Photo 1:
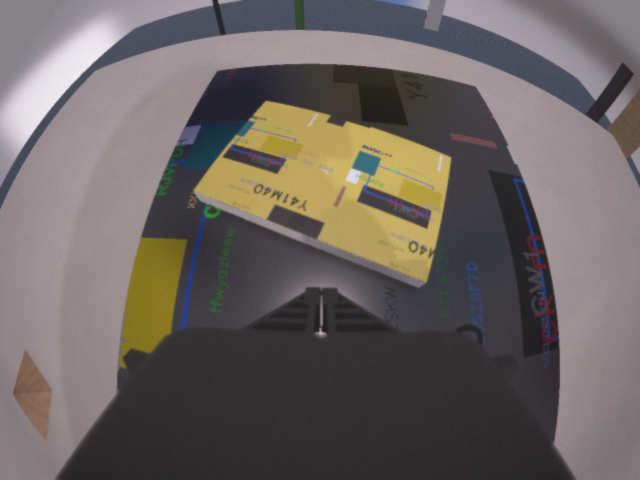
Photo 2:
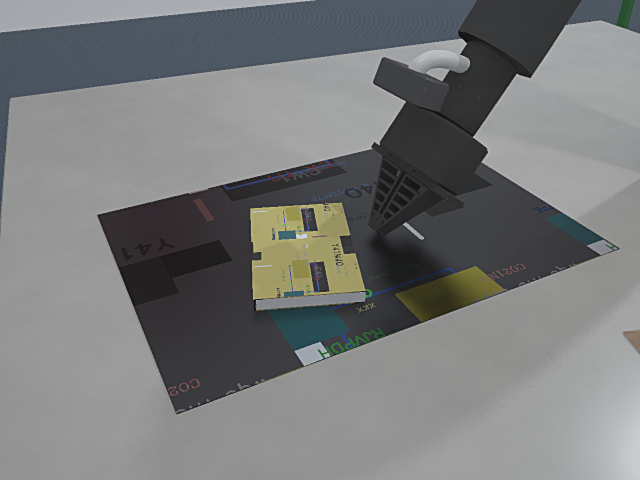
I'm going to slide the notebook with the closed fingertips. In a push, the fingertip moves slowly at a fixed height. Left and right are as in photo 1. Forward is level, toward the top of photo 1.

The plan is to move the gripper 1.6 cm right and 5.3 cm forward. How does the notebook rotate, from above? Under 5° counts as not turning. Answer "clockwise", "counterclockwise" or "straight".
counterclockwise

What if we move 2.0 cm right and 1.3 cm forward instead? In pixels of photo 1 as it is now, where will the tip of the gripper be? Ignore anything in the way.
(363, 273)
